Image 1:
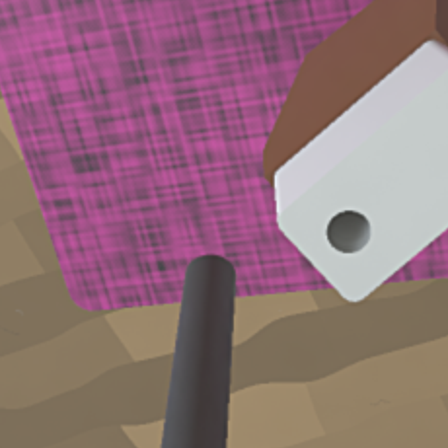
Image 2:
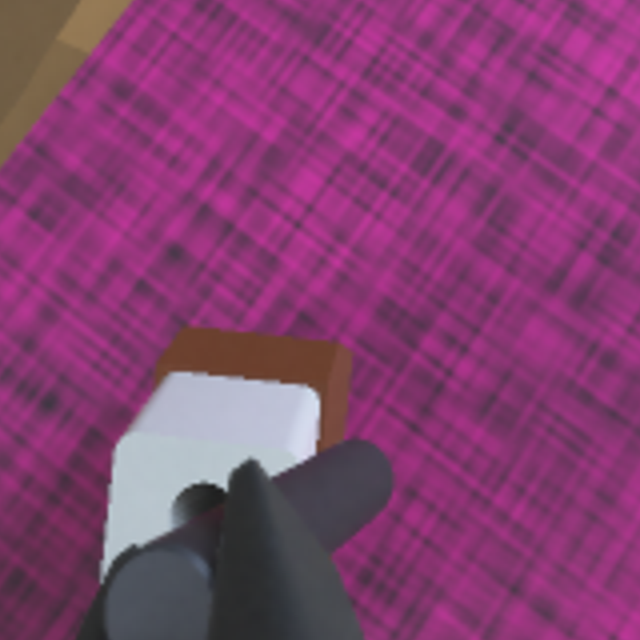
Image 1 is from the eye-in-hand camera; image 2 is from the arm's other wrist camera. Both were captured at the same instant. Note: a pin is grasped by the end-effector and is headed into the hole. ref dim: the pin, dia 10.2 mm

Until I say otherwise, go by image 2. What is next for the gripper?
Tilt the pin's back end 12 deg right and 8 deg away from the camera, pivoting on its tip. Move the pin 18.9 mm left and 25.2 mm away from the camera. Then push it straight in.
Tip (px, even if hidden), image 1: (210, 273)
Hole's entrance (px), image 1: (348, 232)
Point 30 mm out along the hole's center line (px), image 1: (364, 282)
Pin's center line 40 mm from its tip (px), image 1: (196, 427)
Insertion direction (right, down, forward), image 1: [-0.02, -0.18, 0.98]
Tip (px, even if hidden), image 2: (356, 479)
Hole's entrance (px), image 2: (203, 518)
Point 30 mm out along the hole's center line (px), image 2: (167, 601)
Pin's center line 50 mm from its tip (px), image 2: (250, 551)
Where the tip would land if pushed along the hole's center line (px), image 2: (369, 400)
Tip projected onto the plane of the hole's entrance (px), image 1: (217, 215)
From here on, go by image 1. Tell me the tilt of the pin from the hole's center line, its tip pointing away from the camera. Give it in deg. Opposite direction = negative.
-14
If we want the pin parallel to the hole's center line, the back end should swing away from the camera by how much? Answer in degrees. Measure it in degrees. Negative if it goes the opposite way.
-14
